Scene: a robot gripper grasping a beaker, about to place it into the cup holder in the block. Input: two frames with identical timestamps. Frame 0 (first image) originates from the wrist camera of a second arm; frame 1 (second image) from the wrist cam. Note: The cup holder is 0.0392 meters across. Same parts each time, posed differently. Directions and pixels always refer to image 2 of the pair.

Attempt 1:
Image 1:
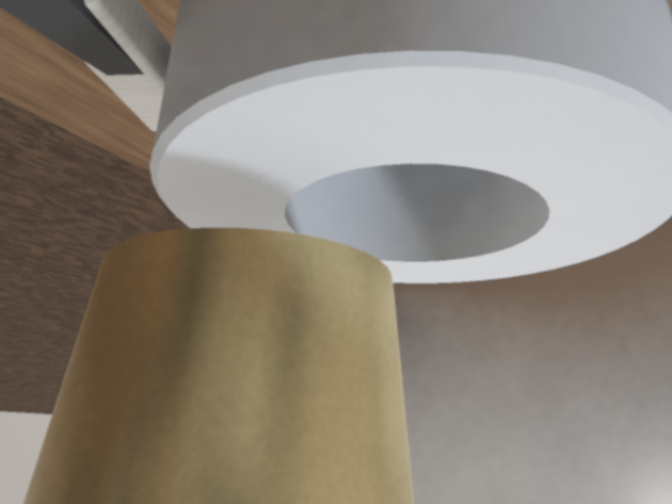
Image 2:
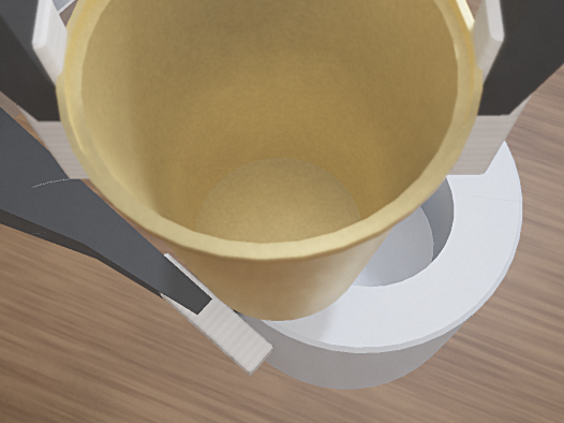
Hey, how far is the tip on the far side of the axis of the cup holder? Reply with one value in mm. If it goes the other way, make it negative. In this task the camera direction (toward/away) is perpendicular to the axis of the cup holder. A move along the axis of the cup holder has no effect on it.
-13.5
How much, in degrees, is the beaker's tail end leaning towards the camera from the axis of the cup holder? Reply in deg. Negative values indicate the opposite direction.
0
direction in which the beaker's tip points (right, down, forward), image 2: [0.04, 0.35, 0.94]
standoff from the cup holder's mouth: 10.5 mm

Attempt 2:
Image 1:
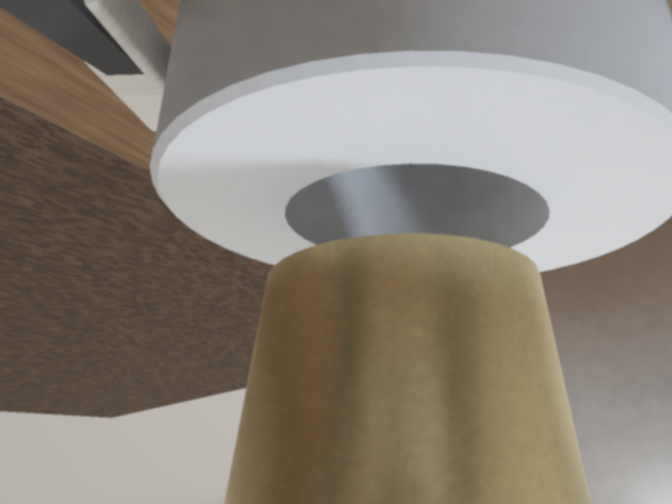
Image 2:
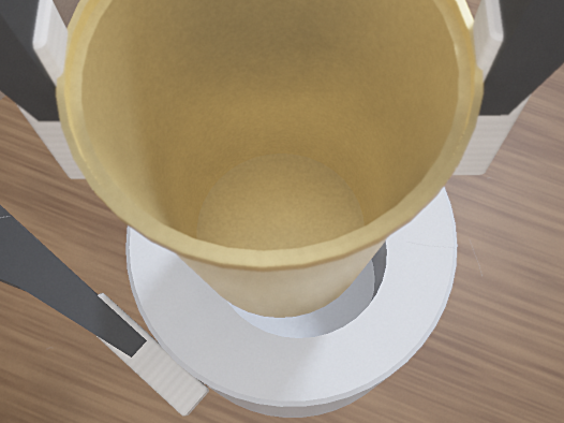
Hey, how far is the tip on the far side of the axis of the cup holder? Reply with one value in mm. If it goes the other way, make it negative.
1.3
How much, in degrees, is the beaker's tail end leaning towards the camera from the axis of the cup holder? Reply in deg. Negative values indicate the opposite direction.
-2
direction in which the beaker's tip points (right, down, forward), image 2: [0.04, 0.33, 0.94]
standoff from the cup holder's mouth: 10.7 mm
